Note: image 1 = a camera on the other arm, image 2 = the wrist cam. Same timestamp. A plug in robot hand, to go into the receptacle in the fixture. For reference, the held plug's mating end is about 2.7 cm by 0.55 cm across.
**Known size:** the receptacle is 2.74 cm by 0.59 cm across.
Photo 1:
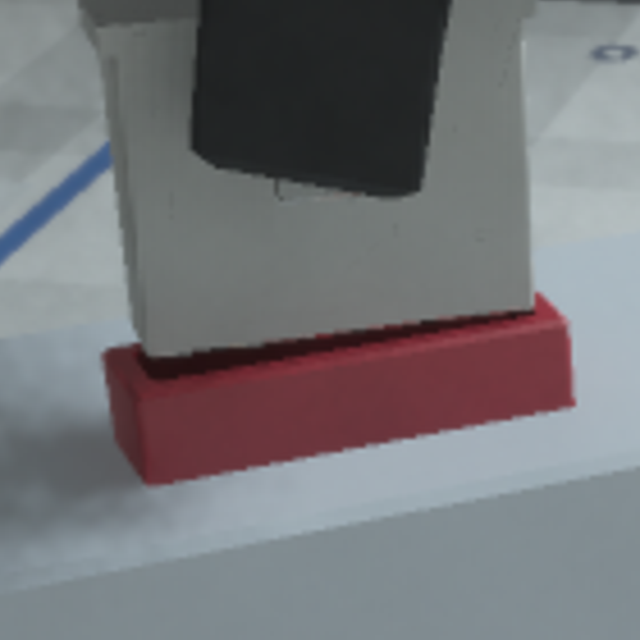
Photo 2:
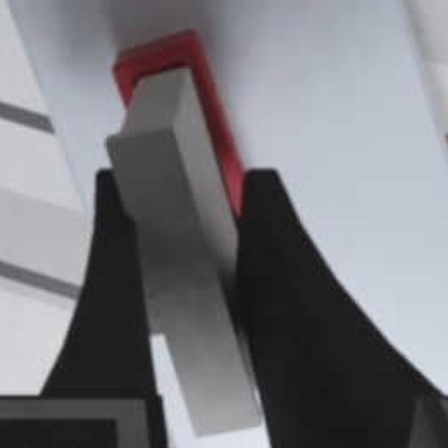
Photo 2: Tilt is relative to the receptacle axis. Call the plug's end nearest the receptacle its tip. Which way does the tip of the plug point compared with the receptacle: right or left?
Right
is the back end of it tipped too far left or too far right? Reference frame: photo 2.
left
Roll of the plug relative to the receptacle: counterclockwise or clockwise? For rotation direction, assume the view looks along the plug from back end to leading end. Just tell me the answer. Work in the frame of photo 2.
clockwise
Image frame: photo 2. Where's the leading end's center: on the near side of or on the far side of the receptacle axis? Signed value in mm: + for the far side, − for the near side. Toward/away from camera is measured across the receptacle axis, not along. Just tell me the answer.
0
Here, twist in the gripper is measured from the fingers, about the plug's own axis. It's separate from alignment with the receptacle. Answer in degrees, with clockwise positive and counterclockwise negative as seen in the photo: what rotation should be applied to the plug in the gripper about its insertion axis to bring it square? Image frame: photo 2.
+17.4°
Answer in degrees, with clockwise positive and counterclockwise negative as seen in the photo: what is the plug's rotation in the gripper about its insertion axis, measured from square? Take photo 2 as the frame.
-17.4°
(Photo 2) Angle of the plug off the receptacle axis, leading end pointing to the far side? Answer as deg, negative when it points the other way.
-2.1
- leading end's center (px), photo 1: [337, 318]
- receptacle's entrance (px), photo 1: [337, 333]
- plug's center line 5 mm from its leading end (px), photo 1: [331, 250]
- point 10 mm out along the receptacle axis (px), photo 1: [321, 193]
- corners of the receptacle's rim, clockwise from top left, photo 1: [129, 351], [511, 286], [539, 314], [152, 382]
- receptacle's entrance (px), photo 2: [198, 188]
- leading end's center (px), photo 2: [198, 192]
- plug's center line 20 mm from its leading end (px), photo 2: [186, 273]
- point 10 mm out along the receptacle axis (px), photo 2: [198, 221]
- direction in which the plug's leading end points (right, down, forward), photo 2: [0.17, -0.25, 0.95]
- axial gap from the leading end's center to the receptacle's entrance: 1 mm
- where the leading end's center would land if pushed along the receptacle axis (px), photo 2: [198, 188]
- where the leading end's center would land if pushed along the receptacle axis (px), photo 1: [338, 333]
